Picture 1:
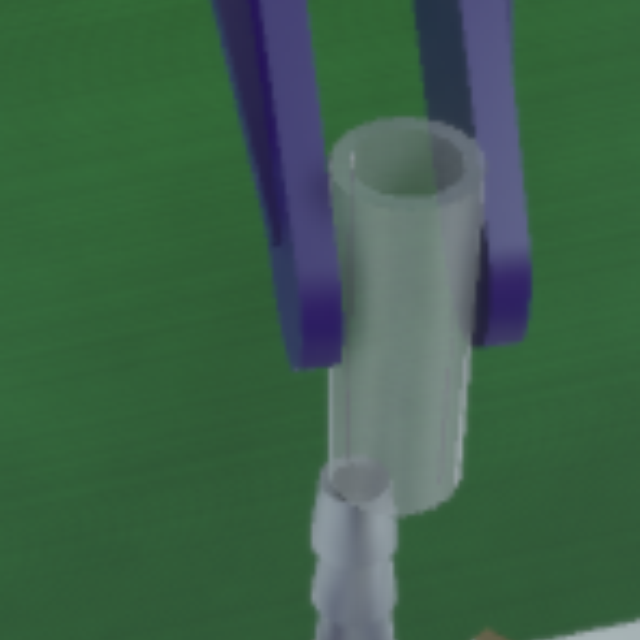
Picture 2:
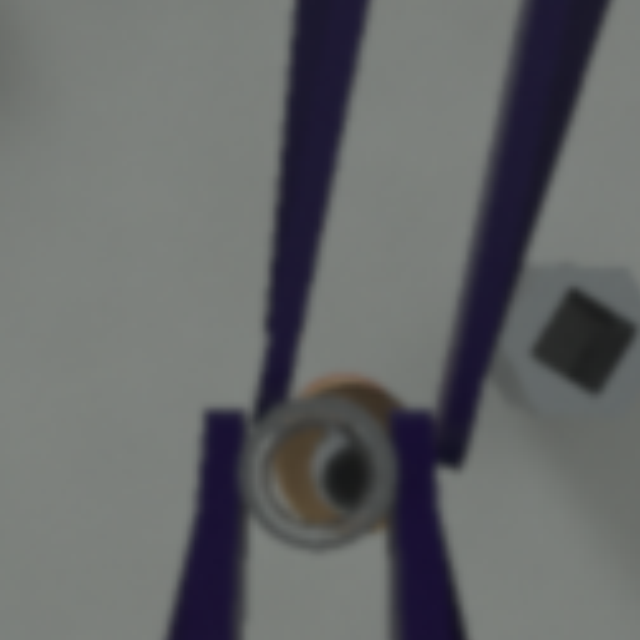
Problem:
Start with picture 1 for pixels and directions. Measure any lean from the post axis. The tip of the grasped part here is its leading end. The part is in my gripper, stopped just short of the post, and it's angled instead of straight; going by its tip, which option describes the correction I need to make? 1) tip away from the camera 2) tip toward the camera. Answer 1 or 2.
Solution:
2
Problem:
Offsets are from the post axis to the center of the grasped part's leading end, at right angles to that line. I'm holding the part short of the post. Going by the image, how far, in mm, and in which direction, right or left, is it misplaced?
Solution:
3 mm, right
